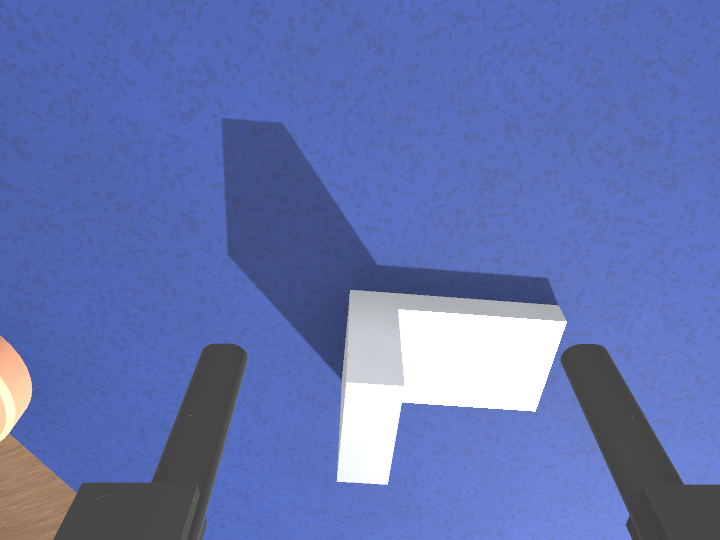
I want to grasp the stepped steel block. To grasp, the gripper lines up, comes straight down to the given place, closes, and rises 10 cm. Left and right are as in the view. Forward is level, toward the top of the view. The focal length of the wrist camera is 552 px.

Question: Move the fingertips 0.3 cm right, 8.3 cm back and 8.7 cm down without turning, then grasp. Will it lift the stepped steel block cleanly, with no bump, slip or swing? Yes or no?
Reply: Yes

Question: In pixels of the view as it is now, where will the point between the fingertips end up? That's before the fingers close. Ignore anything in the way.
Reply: (392, 369)

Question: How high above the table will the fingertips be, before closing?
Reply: 1.9 cm

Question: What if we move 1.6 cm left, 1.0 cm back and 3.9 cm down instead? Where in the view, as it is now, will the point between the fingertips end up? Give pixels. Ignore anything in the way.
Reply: (347, 300)

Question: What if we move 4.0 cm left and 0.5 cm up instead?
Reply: (254, 365)
